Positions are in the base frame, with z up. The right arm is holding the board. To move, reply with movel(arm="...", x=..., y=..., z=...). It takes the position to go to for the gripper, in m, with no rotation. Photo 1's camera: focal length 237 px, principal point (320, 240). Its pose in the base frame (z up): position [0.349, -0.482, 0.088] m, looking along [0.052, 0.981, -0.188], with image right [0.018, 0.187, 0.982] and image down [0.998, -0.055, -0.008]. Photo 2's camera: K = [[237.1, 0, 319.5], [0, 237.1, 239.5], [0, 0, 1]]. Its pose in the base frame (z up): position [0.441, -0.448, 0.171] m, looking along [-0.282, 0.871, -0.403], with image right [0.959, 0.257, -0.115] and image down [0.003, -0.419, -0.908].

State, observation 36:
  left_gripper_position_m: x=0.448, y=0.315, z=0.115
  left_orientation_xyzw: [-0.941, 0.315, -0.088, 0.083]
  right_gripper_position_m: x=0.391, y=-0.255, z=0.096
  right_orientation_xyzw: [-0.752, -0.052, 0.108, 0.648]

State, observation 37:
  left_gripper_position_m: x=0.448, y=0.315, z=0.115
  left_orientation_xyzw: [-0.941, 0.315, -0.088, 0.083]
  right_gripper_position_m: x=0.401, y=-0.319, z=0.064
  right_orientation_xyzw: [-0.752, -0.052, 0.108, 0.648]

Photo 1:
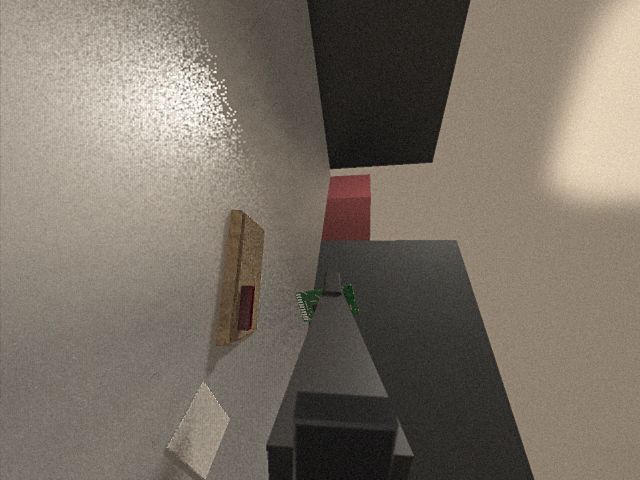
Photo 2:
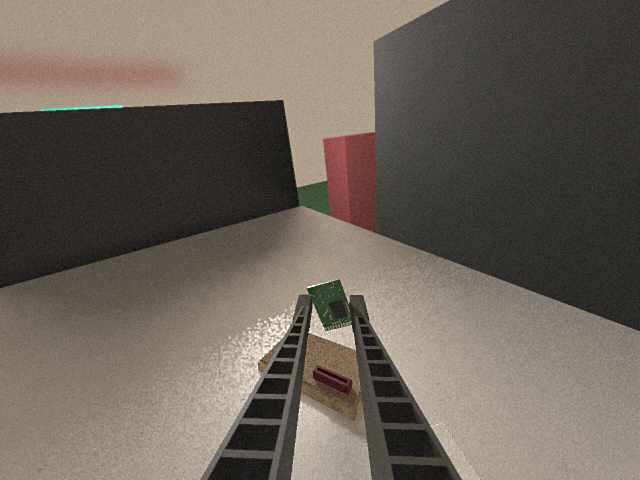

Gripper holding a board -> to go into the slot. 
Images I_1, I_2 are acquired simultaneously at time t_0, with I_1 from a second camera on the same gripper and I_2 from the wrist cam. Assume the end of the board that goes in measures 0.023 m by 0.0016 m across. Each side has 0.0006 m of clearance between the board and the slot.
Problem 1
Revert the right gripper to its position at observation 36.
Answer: movel(arm="right", x=0.391, y=-0.255, z=0.096)

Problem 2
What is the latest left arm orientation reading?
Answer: [-0.941, 0.315, -0.088, 0.083]
